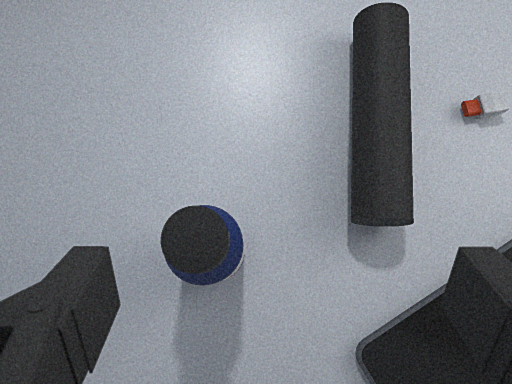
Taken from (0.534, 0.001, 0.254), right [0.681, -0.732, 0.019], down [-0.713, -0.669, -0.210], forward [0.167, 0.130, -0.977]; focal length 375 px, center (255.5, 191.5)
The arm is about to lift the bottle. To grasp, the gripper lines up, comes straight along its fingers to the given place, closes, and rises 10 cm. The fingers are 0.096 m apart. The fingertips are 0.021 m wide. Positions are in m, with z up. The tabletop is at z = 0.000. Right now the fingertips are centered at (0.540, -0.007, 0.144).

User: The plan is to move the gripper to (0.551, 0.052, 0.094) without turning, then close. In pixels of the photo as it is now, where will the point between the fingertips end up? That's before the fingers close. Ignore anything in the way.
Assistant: (192, 162)

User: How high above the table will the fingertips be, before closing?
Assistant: 0.094 m

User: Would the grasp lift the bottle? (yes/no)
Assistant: no
